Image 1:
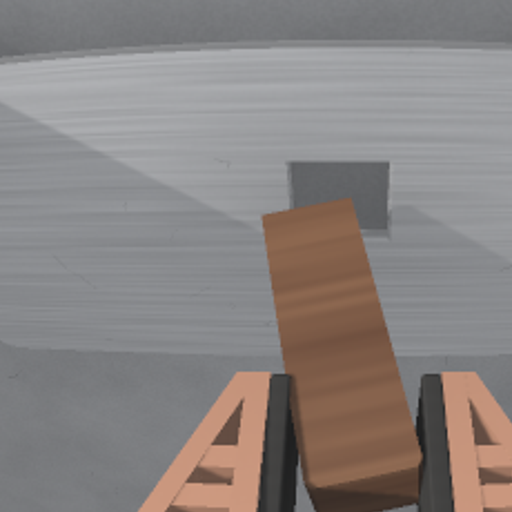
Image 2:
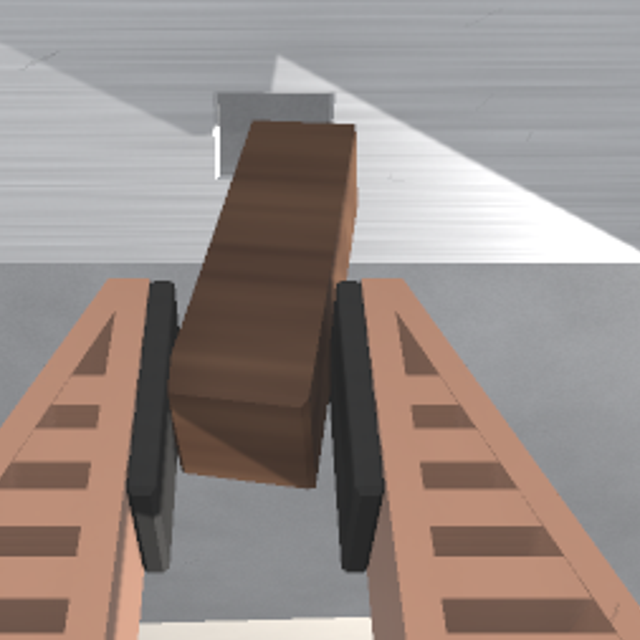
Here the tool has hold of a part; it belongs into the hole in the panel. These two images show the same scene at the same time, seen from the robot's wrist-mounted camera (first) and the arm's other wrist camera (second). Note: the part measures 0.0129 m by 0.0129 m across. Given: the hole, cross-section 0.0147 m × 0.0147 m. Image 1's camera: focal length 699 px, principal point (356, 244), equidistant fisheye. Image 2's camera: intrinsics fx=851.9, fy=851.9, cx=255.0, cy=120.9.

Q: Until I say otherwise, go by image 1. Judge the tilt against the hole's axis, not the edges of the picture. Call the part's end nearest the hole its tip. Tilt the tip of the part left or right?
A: Right
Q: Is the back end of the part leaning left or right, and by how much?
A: Right, 11°
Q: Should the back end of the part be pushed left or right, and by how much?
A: Left, 11°
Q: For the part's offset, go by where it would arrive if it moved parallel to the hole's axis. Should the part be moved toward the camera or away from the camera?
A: toward the camera
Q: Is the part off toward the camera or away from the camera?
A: away from the camera
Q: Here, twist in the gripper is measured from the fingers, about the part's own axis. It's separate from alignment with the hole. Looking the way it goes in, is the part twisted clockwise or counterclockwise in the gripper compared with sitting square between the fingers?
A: It's twisted counterclockwise in the gripper.
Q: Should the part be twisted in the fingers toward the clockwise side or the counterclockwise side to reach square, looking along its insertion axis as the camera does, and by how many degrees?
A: the clockwise side, 5 degrees
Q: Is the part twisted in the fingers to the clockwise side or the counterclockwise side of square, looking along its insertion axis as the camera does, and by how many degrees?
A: the counterclockwise side, 5 degrees
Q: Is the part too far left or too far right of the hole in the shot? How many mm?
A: Left, 4 mm
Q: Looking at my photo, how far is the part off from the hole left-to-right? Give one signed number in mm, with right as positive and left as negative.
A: -4 mm
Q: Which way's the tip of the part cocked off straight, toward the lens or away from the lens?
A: Toward
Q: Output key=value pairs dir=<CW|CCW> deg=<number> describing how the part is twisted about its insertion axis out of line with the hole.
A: dir=CCW deg=6
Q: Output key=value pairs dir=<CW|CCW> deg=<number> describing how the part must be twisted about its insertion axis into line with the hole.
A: dir=CW deg=6
